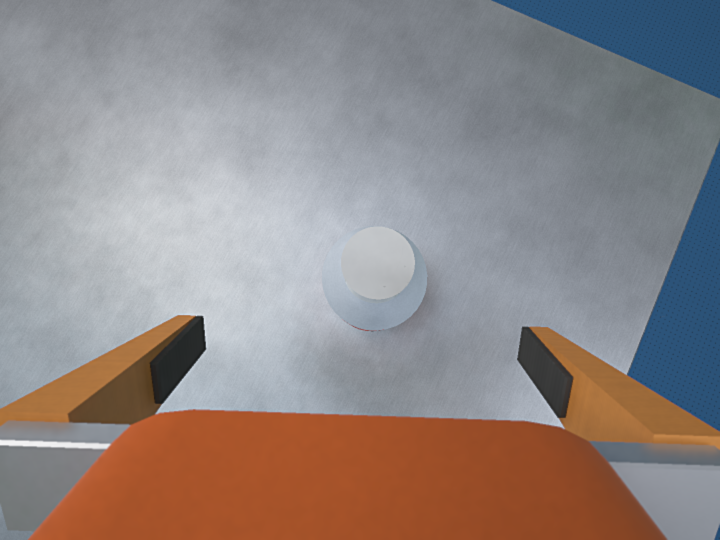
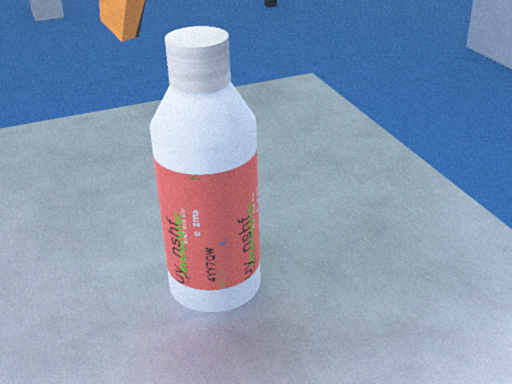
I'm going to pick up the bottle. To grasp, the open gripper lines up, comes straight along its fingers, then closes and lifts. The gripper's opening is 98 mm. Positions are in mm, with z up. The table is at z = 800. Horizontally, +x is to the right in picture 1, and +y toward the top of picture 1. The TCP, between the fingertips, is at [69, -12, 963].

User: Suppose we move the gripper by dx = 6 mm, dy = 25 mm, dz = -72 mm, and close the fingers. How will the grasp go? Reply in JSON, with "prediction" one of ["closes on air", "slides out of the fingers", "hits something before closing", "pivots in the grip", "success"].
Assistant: {"prediction": "success"}
